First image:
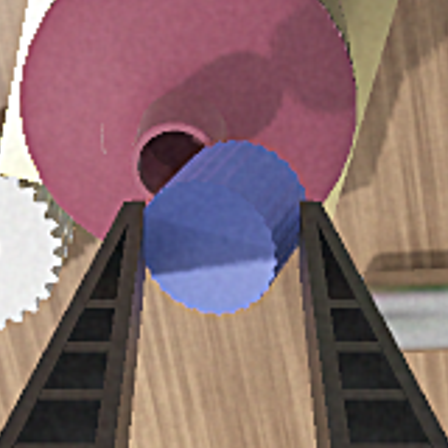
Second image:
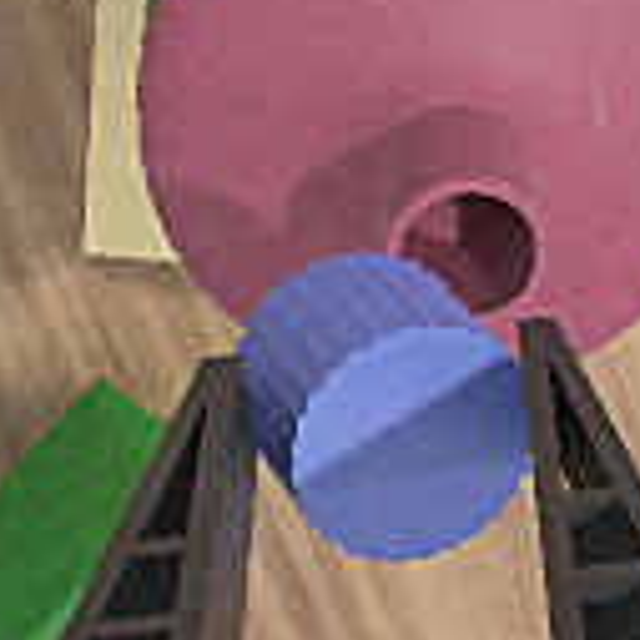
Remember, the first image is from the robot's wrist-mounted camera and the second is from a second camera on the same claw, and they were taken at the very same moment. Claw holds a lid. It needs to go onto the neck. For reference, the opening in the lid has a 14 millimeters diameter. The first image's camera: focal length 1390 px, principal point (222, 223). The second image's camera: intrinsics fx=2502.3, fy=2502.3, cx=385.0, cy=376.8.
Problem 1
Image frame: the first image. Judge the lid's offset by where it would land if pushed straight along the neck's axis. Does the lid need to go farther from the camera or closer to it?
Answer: Farther from the camera, by 2 mm.

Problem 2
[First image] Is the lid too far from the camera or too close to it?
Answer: Too close to the camera, by 2 mm.

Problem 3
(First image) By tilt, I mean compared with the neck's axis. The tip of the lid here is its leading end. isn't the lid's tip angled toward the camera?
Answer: yes

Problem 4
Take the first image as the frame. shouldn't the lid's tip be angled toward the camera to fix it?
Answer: no

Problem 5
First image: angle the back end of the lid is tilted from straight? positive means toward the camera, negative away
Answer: -4°

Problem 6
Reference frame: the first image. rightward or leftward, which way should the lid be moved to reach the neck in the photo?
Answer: leftward

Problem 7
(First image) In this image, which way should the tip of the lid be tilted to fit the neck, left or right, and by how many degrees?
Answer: Left, 17 degrees
